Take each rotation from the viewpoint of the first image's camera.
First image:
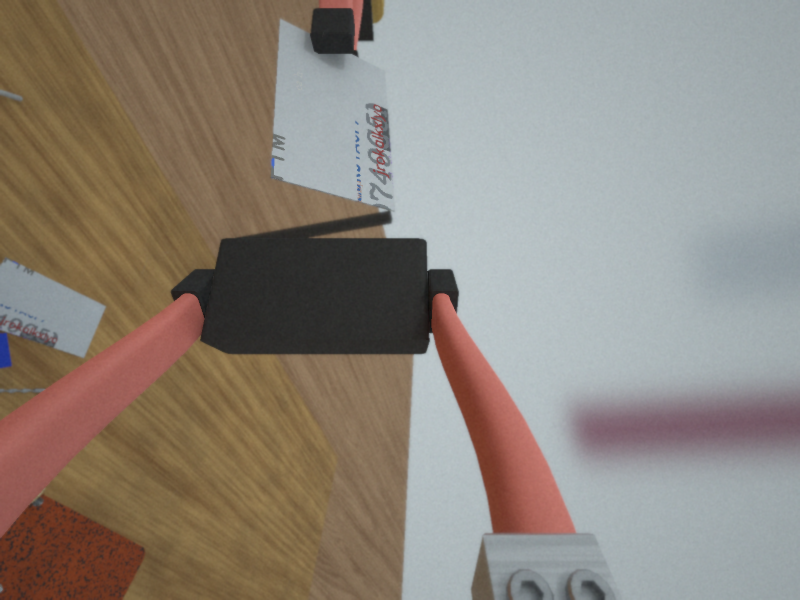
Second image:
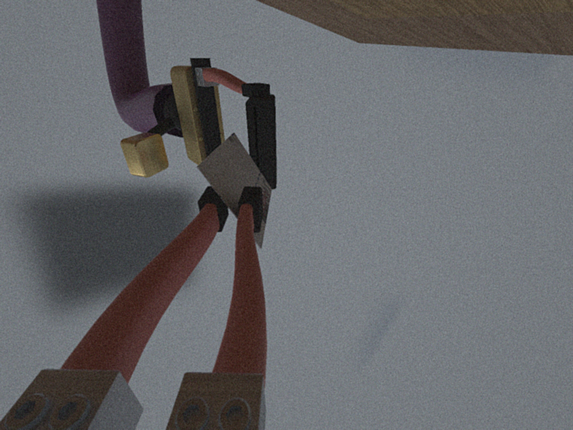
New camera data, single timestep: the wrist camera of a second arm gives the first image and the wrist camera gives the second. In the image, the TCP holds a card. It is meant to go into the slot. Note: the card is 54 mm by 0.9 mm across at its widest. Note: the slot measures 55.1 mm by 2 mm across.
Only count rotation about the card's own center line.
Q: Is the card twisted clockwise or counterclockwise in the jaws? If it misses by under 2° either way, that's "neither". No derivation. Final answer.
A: Clockwise
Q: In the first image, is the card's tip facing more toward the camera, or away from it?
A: Toward
